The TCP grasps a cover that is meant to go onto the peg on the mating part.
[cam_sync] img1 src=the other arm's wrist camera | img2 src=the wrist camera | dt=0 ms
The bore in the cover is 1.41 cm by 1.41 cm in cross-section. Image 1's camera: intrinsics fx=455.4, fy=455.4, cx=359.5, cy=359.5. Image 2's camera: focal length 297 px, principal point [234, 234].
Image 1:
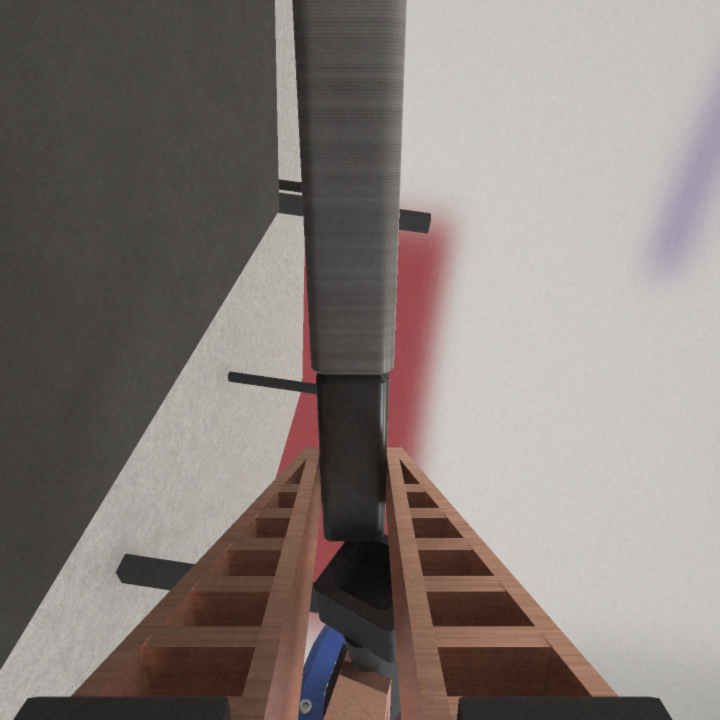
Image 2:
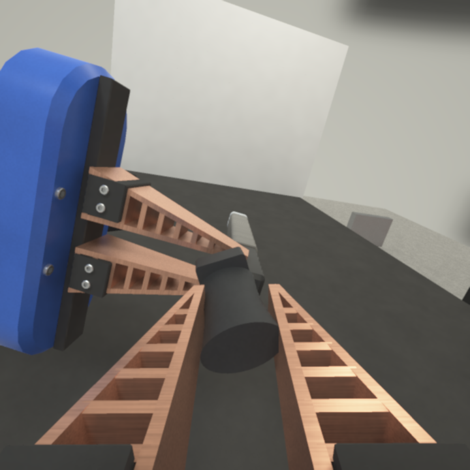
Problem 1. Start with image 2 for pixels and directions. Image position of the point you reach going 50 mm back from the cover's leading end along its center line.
[241, 340]

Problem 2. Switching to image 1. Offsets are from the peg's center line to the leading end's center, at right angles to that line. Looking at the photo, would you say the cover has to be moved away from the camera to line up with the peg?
Yes

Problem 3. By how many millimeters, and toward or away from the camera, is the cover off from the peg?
11.3 mm toward the camera.

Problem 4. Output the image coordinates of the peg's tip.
[354, 524]

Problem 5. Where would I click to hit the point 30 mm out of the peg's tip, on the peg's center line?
[354, 610]

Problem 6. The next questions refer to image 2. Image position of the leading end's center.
[224, 273]

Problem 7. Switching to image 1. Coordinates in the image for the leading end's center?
[373, 570]

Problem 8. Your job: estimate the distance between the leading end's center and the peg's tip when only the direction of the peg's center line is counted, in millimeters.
1.7 mm

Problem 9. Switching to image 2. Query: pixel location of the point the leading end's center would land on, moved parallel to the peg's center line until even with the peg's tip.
[224, 272]

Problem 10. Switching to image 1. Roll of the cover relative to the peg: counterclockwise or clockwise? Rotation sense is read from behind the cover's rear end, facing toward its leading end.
counterclockwise

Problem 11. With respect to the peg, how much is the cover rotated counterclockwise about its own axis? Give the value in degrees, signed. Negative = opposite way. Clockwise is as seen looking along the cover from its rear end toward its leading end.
32

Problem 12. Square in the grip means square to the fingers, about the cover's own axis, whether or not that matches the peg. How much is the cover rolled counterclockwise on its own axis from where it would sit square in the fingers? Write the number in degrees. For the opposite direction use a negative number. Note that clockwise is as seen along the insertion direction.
14

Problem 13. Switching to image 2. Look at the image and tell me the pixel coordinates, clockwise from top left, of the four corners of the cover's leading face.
[194, 259], [240, 245], [252, 287], [208, 301]

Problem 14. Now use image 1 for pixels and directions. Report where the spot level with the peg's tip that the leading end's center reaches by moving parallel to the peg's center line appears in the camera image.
[373, 564]

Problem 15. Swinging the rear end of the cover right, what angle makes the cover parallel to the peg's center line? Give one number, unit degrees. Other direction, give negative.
-3

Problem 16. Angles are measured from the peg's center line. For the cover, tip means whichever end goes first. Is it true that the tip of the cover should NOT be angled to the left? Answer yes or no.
yes

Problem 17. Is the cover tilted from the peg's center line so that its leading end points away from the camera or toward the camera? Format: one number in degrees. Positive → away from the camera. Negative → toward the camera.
-5

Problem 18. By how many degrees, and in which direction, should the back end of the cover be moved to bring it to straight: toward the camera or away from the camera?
5°, toward the camera

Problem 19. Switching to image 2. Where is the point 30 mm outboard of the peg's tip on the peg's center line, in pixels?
[252, 326]

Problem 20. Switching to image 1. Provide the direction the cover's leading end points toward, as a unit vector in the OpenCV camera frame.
[-0.06, -0.86, -0.51]

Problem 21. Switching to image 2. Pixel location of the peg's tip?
[246, 288]

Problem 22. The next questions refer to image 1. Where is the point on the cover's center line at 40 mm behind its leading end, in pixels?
[380, 667]

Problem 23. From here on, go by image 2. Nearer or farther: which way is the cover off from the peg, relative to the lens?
Nearer

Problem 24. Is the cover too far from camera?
No

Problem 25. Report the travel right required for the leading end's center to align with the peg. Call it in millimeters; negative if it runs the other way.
9.2

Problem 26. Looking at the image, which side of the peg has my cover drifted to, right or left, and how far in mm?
Left, 9.2 mm
